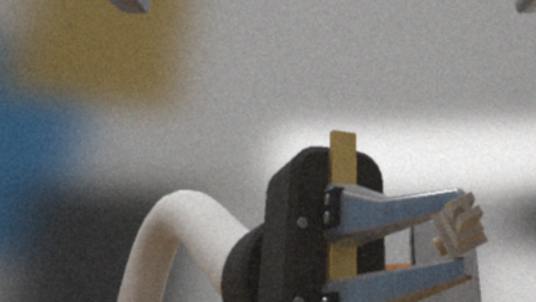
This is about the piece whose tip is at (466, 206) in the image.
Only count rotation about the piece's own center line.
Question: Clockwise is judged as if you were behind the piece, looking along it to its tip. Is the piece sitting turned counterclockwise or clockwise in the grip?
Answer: Clockwise
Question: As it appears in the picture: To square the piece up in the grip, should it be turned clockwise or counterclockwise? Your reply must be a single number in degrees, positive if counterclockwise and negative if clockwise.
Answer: -25
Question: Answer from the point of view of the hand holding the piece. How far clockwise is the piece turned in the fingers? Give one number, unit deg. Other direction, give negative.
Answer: 25
